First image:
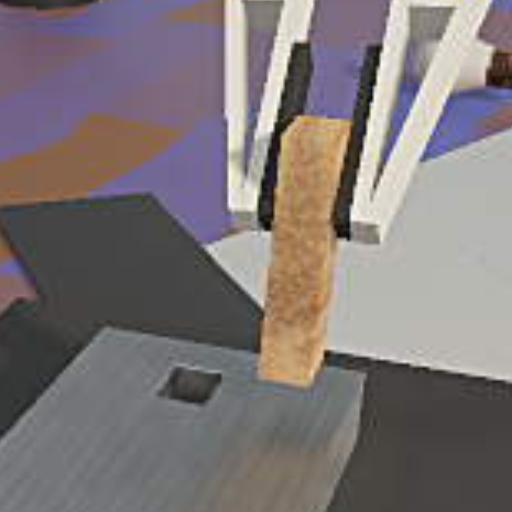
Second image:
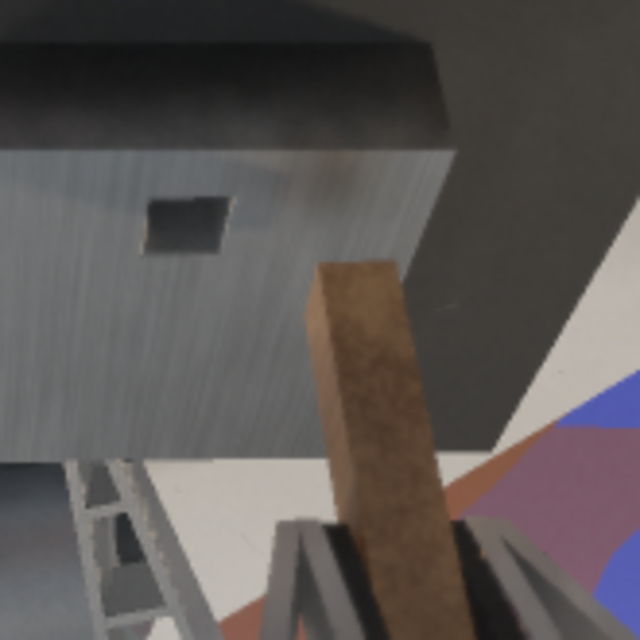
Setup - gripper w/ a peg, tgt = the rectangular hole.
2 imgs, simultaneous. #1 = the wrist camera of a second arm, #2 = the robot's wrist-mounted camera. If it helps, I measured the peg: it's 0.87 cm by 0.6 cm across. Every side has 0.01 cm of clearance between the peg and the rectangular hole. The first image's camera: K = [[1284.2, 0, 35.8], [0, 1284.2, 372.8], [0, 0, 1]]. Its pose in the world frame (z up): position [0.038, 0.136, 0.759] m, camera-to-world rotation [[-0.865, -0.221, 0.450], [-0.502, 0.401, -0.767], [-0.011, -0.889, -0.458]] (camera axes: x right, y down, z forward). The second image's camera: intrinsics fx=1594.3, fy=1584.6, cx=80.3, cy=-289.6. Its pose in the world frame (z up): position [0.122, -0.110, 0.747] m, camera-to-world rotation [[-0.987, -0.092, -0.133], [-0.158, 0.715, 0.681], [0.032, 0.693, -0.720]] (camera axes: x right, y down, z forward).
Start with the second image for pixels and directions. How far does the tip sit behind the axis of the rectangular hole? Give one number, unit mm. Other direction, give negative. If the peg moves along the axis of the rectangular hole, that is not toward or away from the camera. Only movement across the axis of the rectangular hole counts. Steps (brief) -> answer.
The second image: tip at (349, 288), rectangular hole at (186, 227)
The first image: tip at (291, 367), rectangular hole at (190, 384)
Let g be the gap along the axis, d the offset away from the second image's camera, and s the offset to the right in the second image
s ≈ 12.1 mm
In the second image it looks 5.4 mm out along the axis: 0.88 g + 0.47 d - 0.02 s = 5.4
In the first image it looks 2.6 mm out along the axis: 0.89 g - 0.46 d - 0.05 s = 2.6
Solving: g = 5.0 mm, d = 2.7 mm
Final answer: 2.7
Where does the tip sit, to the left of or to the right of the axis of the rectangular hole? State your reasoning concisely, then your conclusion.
Tip at (349, 288), rectangular hole at (186, 227)
Gap along the axis ≈ 5.0 mm
Pushed straight in, it lands at (339, 228)
Its miss has a component of 151.7 px to the right
Scale that way ≈ 12.58 px/mm
Offset = 151.7 / 12.58 = 12.1 mm
Final answer: Right
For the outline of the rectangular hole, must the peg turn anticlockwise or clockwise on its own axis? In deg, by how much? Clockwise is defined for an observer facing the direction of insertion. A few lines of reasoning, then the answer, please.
Across its tip, its midline runs from (310, 289) to (387, 286)
Matched to the rectangular hole, that would run from (311, 289) to (387, 287)
So it's rolled about 2° anticlockwise
Final answer: 2° clockwise
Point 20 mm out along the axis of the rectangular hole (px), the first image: (197, 232)
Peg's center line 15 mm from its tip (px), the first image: (304, 248)
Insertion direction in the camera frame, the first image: [0.01, 0.89, 0.46]
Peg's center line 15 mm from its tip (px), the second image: (385, 488)
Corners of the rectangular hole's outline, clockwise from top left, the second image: (151, 198), (232, 198), (219, 254), (142, 254)
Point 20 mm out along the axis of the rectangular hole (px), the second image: (209, 489)
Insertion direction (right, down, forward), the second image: [-0.03, -0.69, 0.72]
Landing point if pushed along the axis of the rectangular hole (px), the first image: (287, 404)
